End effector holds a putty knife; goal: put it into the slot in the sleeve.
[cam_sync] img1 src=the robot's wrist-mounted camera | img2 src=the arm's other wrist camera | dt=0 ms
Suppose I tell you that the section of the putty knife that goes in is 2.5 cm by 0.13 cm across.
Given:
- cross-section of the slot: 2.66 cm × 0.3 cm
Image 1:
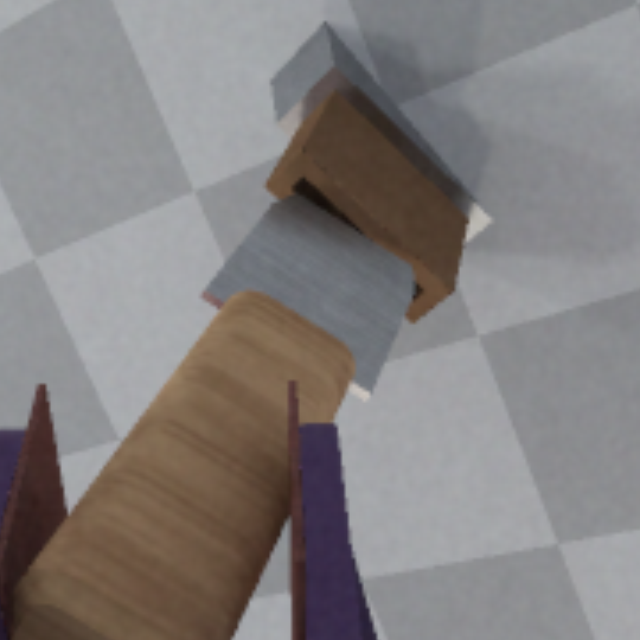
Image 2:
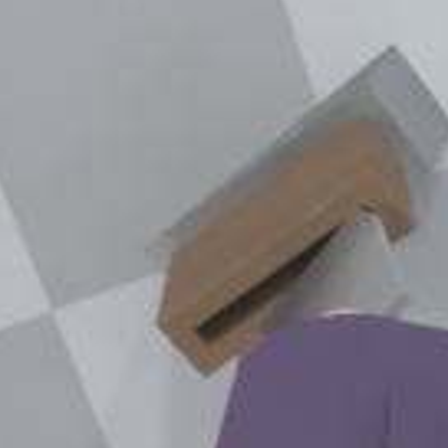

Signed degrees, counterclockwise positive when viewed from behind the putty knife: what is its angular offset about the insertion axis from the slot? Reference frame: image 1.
+14
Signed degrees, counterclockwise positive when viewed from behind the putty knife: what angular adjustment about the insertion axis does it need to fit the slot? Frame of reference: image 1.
-14
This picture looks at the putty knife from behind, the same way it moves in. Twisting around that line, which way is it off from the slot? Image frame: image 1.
Counterclockwise.
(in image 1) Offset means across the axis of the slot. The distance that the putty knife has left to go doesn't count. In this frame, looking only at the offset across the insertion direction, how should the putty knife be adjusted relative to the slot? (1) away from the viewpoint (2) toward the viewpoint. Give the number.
1
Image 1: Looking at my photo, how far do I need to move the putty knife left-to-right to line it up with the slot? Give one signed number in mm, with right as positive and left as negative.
+1 mm
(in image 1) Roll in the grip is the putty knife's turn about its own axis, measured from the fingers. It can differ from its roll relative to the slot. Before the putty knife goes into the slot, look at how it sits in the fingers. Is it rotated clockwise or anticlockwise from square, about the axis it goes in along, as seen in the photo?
It's rotated clockwise from square.
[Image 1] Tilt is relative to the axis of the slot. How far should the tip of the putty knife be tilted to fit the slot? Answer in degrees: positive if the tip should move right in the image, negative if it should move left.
-4°
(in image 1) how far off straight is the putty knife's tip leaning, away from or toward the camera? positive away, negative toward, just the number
+2°
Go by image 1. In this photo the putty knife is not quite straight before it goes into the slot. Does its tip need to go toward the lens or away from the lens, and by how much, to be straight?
Toward the lens, 2°
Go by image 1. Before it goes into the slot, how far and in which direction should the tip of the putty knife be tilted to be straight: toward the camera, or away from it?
2° toward the camera
